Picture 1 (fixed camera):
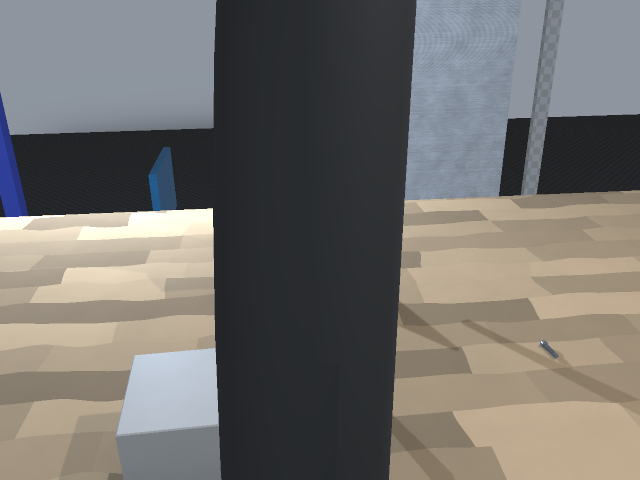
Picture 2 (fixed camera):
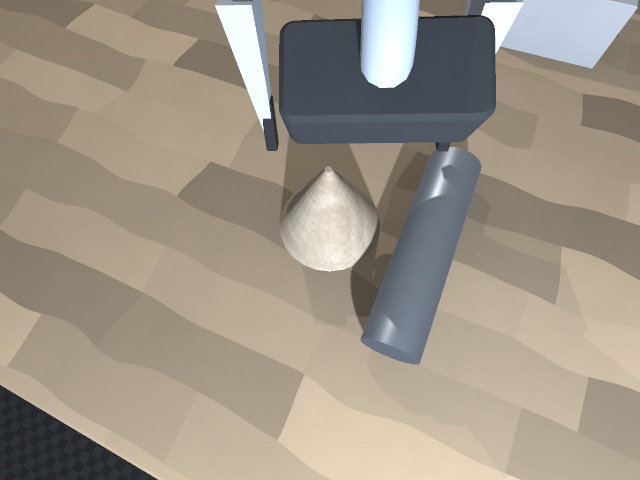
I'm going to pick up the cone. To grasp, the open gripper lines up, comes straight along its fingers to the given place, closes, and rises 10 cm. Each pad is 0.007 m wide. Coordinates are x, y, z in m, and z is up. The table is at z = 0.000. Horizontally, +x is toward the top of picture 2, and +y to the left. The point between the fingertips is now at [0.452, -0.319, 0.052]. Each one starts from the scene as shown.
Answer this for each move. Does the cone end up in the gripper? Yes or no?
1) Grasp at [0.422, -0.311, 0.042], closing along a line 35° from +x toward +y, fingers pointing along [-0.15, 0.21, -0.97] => No
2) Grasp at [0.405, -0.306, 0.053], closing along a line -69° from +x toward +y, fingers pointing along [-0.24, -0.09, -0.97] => No
